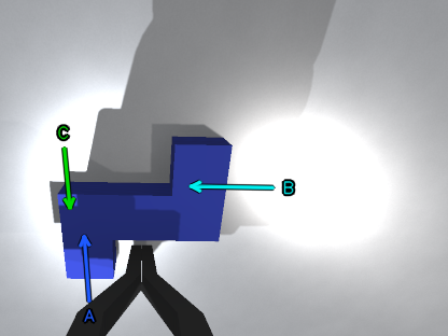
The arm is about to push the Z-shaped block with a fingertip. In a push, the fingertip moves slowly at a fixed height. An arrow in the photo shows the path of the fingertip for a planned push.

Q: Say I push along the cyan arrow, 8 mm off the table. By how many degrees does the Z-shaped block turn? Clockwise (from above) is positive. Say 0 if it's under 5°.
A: -6
